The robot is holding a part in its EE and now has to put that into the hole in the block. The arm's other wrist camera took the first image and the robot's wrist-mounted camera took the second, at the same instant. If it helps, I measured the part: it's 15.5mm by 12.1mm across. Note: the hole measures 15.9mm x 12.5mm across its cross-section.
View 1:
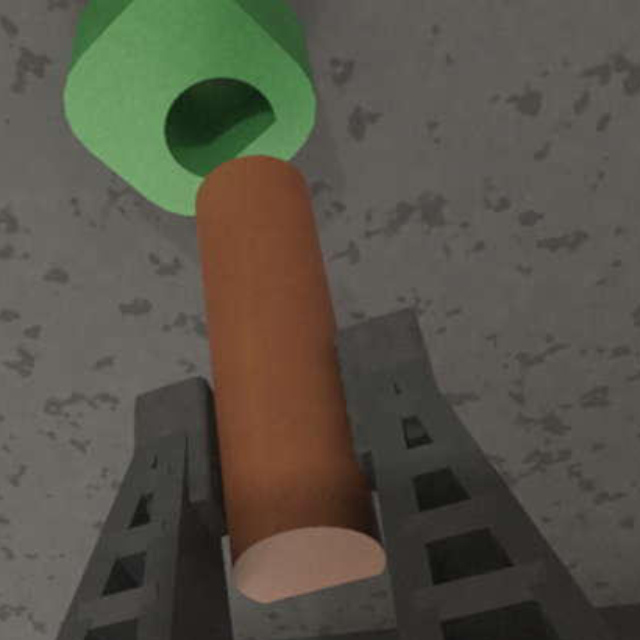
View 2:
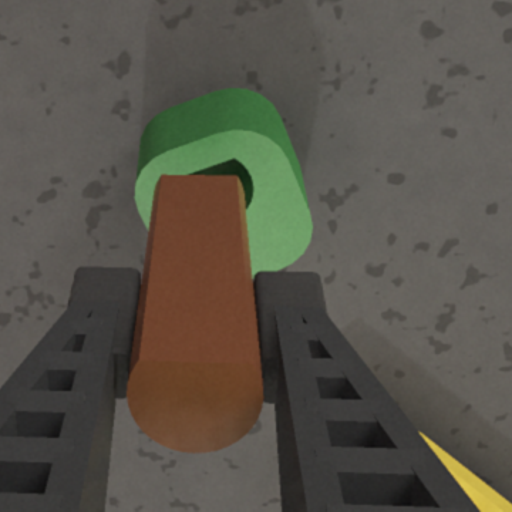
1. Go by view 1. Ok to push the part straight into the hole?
Not yet. Tilt the part's tail end 3° left and 7° closer to the camera, pivoting on its tip. Twist it 22° counterclockwise, as seen from its tail end. Shift the part 3.8 mm left and 4.2 mm closer to the camera. Then push it straight in.
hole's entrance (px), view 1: (220, 130)
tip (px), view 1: (251, 202)
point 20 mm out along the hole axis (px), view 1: (222, 208)
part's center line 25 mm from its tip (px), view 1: (272, 336)
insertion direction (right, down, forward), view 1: [0.03, -0.70, 0.71]
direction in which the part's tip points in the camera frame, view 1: [-0.04, -0.78, 0.62]
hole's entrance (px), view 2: (210, 190)
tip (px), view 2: (198, 199)
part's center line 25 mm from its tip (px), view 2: (197, 266)
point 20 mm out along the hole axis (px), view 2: (212, 251)
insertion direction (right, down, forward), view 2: [0.03, -0.45, 0.89]
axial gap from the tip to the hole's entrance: 12.2 mm
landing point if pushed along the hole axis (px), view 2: (198, 164)
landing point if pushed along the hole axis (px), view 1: (248, 155)
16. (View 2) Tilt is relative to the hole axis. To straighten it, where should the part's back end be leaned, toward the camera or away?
It should be leaned away from the camera.
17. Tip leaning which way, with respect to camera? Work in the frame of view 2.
Away from the camera.
